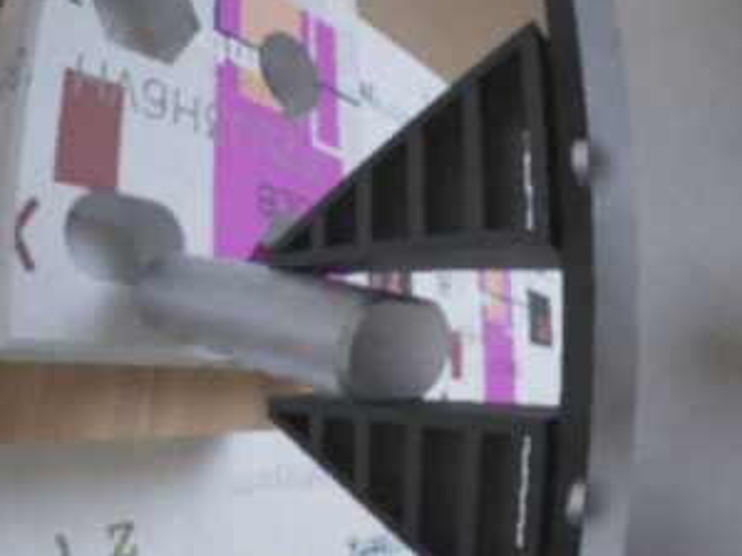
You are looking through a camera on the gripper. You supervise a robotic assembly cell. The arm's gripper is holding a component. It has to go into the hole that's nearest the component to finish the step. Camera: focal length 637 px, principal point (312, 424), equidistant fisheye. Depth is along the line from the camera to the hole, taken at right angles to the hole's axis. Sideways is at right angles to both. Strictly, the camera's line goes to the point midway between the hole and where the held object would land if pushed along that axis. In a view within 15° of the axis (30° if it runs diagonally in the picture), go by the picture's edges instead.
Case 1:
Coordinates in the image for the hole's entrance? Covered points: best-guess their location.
(128, 239)
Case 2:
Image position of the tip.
(189, 294)
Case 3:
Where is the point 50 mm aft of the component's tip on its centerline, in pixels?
(399, 350)
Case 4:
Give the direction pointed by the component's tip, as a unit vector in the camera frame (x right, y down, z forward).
[-0.70, -0.29, 0.65]
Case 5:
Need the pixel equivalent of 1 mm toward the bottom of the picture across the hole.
5.3
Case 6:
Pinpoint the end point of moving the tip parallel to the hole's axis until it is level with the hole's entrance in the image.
(175, 297)
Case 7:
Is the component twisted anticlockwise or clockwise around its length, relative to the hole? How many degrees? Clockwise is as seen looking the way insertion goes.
anticlockwise, 3°
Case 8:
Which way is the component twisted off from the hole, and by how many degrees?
Counterclockwise, 3°
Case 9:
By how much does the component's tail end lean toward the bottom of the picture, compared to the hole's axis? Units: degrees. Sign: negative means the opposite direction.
15
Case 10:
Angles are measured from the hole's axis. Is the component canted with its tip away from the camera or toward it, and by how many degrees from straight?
Tip away from the camera, 10°
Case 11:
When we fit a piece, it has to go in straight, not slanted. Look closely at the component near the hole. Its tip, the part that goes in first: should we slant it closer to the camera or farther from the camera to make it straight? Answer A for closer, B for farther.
A
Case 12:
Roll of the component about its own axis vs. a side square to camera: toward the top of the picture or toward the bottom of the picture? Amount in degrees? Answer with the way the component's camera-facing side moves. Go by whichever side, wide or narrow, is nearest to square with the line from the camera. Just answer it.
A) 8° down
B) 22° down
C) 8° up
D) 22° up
A
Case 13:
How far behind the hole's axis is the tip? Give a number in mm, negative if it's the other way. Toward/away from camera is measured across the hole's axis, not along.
6.9
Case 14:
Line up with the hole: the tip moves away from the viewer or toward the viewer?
toward
